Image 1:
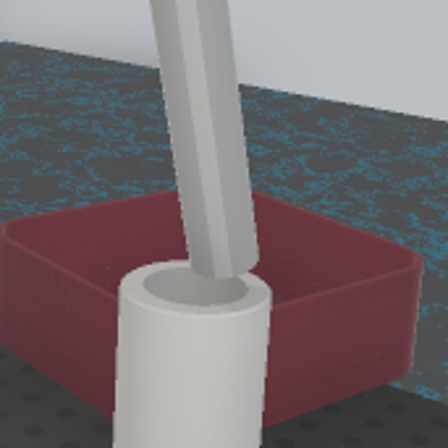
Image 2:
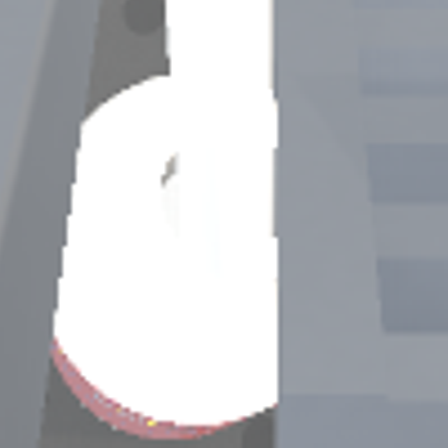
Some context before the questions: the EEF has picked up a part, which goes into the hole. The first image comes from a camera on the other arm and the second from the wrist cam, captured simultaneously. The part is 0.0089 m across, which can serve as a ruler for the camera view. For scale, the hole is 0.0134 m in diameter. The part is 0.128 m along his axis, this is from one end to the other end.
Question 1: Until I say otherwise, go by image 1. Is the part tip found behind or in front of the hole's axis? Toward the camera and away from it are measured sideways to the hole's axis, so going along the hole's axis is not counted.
behind

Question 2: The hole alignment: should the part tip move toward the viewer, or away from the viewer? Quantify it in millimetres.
3 mm toward

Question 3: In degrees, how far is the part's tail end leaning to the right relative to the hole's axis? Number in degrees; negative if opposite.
-10

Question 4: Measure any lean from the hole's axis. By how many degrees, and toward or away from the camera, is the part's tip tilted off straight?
14 degrees, away from the camera.

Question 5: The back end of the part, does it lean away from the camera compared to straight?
No

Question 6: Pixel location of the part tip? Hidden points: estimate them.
(224, 258)

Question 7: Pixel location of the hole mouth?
(195, 285)

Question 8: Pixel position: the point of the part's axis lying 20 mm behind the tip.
(205, 120)

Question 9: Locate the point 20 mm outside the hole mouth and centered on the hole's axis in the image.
(204, 133)

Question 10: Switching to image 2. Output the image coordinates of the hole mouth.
(225, 191)

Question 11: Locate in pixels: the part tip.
(226, 234)

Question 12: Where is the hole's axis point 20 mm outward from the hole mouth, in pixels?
(238, 165)

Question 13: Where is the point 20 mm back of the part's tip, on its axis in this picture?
(223, 148)

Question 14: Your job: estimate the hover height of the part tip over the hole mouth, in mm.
3

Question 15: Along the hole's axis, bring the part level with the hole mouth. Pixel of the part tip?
(224, 237)

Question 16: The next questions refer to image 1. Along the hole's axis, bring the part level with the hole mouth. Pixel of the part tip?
(222, 279)

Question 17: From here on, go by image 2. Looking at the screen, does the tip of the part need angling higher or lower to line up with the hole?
Higher

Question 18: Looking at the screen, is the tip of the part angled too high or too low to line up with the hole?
Too low

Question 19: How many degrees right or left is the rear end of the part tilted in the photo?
4° left.

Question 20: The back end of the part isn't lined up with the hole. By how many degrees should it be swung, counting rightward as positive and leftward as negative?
+4°

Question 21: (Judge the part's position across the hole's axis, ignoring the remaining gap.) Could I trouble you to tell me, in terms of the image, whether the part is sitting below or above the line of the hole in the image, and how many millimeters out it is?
Below, 4 mm
